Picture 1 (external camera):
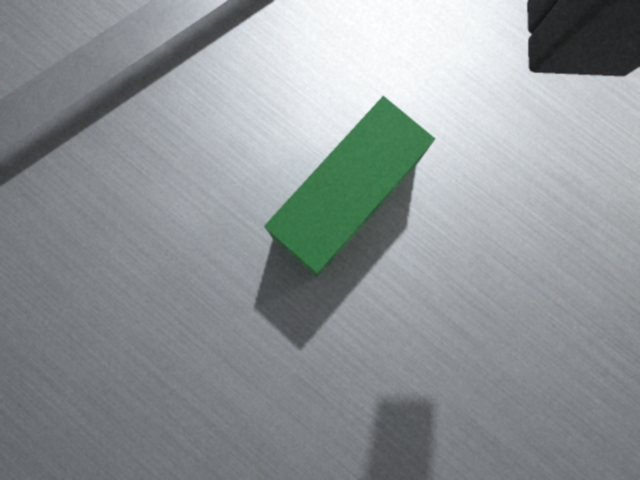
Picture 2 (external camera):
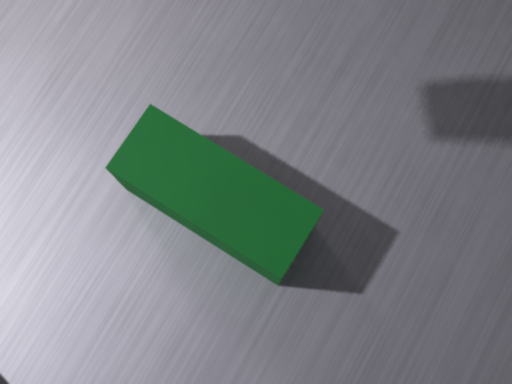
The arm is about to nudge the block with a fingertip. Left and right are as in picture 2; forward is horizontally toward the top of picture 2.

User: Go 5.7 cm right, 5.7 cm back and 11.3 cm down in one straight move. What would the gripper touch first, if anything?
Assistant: The block
